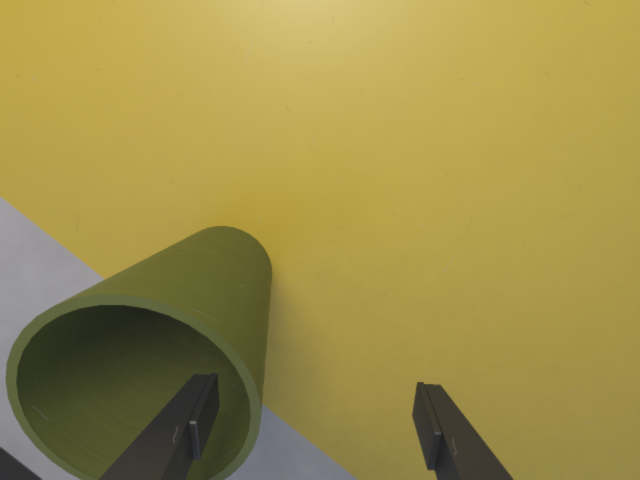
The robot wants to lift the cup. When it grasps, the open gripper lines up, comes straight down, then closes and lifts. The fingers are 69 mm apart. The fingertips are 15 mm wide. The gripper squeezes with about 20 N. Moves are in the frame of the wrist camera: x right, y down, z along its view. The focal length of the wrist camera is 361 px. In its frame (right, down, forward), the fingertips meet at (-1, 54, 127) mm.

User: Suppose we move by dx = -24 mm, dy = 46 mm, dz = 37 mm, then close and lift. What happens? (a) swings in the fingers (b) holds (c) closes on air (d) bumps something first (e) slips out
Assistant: c

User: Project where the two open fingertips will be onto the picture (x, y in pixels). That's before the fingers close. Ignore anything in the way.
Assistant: (188, 457) and (339, 463)

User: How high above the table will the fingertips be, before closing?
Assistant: 87 mm

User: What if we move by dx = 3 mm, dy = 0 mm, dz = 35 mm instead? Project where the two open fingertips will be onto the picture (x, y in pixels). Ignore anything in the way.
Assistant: (246, 357) and (399, 364)
